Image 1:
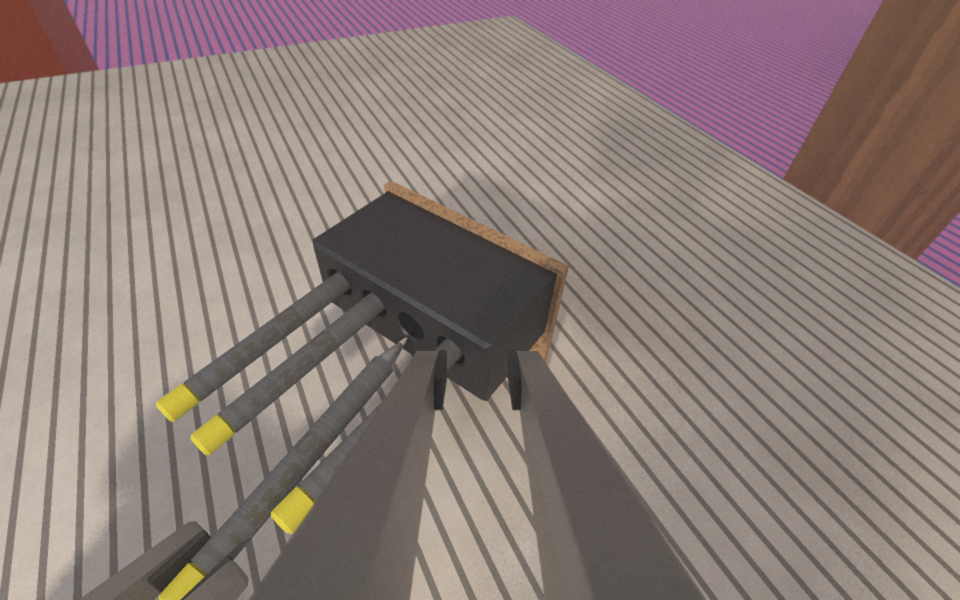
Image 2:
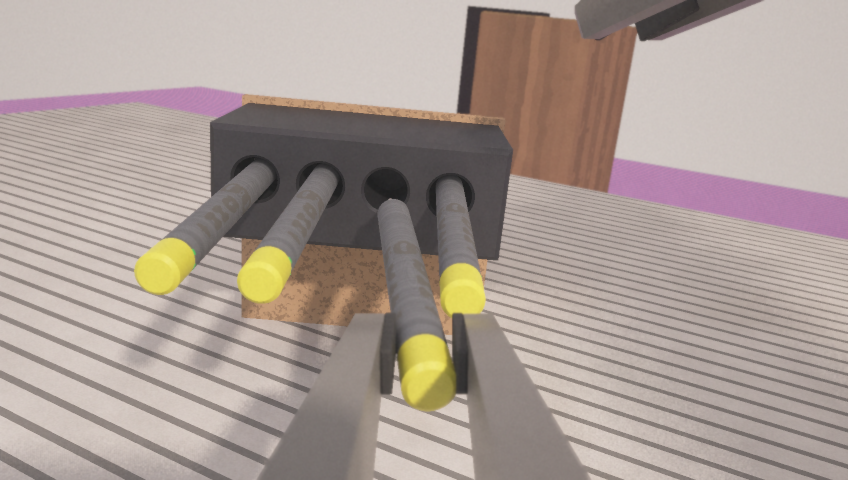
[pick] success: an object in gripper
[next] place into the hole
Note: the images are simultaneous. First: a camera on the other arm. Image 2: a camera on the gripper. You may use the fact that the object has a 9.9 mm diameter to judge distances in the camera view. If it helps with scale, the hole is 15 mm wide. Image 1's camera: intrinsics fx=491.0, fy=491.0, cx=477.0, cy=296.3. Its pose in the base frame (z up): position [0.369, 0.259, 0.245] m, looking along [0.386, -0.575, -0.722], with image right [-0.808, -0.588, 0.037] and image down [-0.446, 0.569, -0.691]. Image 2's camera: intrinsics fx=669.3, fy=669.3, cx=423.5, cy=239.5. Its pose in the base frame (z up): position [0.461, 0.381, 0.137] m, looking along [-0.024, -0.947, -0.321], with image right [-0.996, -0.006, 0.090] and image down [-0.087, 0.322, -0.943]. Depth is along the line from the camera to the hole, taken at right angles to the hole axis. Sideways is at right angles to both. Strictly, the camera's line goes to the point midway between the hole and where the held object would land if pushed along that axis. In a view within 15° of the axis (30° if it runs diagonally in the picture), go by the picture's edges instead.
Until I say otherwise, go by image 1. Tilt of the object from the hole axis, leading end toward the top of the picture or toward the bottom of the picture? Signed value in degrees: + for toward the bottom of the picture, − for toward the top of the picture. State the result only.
-6
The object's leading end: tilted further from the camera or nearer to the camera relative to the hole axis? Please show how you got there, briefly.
If it were straight, the object would be seen about 64° from end-on
It's seen about 61° from end-on
Its rear end leans 64 - 61 = 3° nearer to the camera, so its leading end points further from the camera
=> further
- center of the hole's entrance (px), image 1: [409, 327]
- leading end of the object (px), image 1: [406, 338]
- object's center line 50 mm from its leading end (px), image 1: [328, 427]
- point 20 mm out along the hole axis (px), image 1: [377, 356]
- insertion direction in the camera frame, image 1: [0.59, -0.57, 0.57]
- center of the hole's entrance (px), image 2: [385, 191]
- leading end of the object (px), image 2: [390, 199]
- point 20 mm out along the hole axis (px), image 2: [381, 207]
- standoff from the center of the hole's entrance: 4.7 mm
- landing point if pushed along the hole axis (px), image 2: [391, 196]
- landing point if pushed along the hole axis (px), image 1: [413, 331]
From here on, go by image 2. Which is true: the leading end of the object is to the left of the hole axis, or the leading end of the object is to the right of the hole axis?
right
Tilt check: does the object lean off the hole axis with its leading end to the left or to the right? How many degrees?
left, 6°
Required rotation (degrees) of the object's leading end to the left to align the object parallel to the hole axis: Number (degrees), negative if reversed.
-6
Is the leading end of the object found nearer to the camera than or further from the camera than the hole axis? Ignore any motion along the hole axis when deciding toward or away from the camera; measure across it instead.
further
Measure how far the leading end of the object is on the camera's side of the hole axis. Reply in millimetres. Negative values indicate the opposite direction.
-1.4
